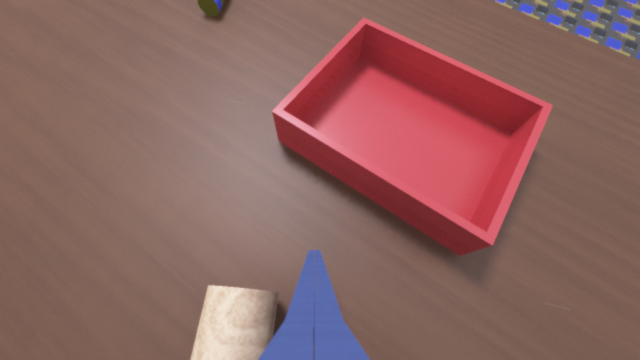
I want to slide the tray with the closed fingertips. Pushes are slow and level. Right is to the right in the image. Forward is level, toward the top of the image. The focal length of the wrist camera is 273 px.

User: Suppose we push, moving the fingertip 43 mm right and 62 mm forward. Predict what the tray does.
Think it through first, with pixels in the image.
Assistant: The push goes from [314, 260] to [394, 142].
In the image, it goes mostly up.
The center of mass is at [404, 129]. Projected to the push's height, it's at [409, 119].
The push's line passes through the center of mass.
Pushing up, through the center of mass, slides it with almost no turn.
Answer: It slides along with almost no turn.
